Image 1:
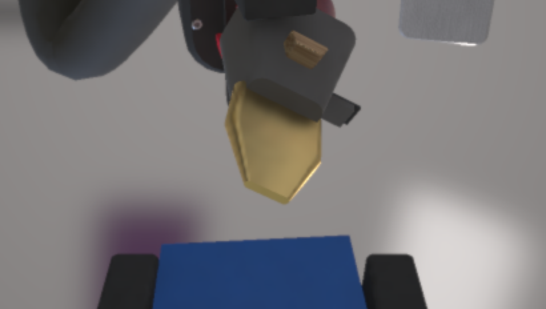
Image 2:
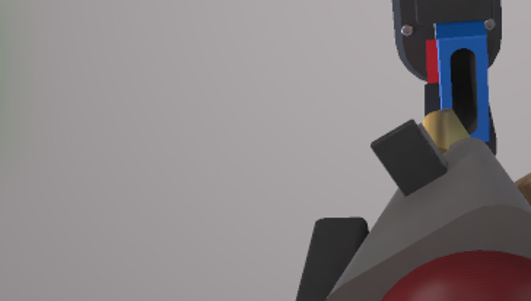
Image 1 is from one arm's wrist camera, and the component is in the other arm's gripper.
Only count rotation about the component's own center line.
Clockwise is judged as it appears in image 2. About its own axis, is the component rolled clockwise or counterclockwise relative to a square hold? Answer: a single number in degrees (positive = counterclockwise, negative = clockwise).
28.5
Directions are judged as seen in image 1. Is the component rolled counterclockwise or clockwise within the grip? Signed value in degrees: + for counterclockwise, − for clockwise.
-28.5
